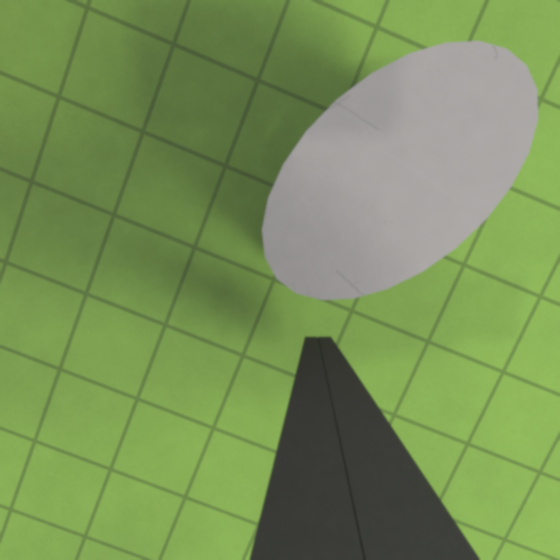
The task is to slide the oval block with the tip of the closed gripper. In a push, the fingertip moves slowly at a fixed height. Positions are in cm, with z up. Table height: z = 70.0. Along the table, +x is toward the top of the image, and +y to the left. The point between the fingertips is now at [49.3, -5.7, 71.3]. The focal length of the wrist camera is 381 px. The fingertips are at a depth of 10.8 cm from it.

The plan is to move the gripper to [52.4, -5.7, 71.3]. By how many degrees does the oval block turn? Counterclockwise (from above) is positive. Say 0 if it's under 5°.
-11
